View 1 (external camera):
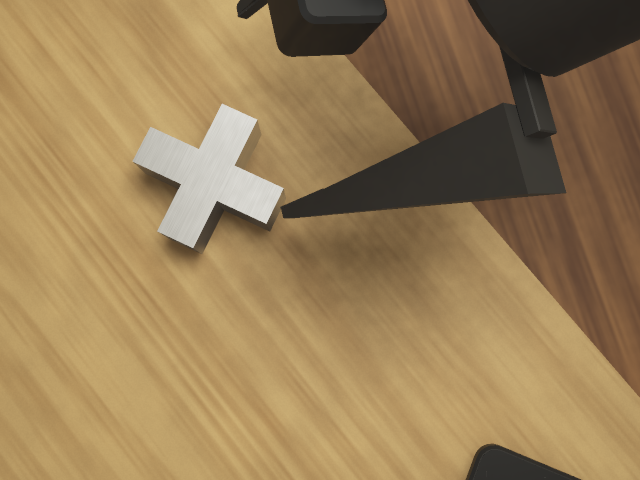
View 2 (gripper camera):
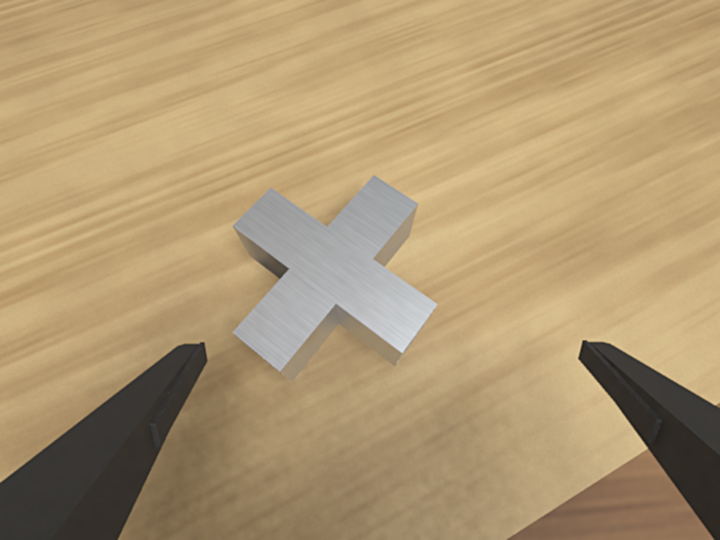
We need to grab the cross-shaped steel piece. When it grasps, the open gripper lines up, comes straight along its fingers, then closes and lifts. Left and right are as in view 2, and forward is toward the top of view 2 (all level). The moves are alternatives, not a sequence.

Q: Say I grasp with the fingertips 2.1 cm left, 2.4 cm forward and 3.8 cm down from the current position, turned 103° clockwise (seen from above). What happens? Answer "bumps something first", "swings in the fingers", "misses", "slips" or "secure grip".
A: secure grip

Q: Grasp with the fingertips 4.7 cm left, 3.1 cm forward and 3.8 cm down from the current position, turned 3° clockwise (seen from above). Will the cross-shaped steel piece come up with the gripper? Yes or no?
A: No

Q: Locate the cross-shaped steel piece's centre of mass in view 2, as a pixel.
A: (333, 277)

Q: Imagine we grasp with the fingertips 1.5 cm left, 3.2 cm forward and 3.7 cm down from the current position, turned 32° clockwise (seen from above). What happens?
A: It's held firmly, and lifts cleanly.

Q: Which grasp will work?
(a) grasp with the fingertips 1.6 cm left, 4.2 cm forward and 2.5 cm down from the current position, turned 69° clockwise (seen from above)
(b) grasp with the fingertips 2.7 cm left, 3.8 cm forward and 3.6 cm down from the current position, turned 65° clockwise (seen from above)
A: (b)

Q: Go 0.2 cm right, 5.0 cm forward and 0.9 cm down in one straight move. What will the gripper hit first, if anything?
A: Nothing
